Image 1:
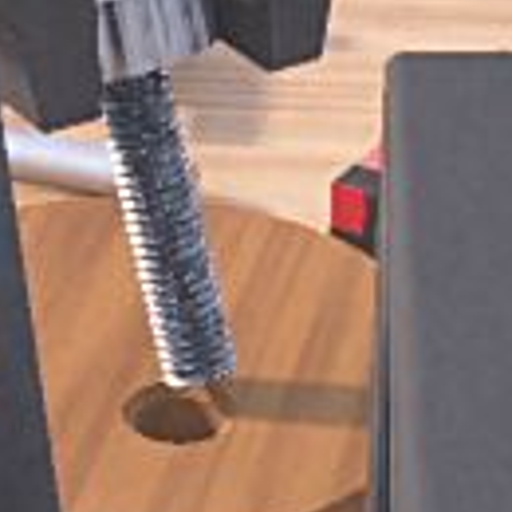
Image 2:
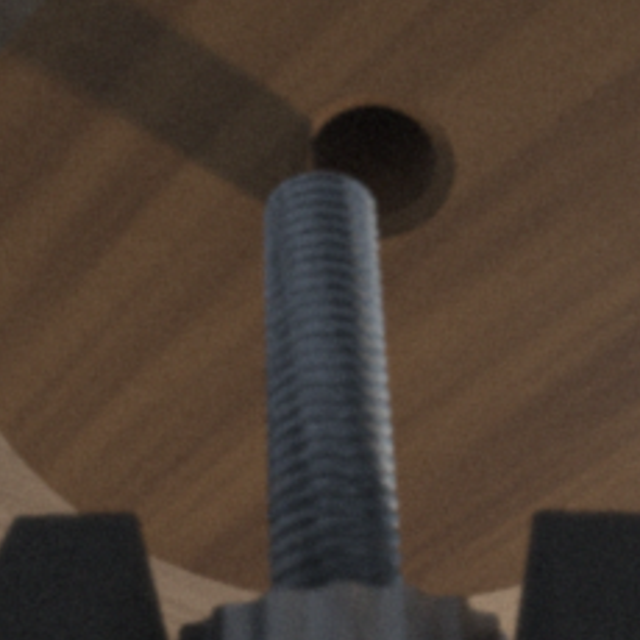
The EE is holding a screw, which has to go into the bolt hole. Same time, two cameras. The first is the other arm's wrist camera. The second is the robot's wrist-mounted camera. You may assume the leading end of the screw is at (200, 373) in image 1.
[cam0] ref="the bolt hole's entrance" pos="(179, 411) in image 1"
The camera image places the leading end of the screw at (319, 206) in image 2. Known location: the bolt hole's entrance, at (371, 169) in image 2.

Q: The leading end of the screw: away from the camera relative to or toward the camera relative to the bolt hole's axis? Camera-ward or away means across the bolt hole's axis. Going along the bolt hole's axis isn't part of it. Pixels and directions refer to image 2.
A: away
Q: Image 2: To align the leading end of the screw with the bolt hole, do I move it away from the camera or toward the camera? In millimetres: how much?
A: toward, 2.2 mm
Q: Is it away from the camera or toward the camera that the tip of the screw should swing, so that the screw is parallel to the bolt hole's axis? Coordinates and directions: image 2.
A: away
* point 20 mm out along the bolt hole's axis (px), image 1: (177, 245)
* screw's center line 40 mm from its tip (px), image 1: (112, 3)
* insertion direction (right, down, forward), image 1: [-0.01, 0.82, 0.57]
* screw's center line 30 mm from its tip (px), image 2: (335, 582)
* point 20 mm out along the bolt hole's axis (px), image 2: (369, 315)
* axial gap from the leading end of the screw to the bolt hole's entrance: 2.4 mm
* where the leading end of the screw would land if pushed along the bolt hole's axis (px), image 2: (321, 192)
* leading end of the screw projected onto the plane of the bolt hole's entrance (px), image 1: (200, 392)
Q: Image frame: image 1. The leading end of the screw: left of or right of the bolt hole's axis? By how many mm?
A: right, 2.2 mm
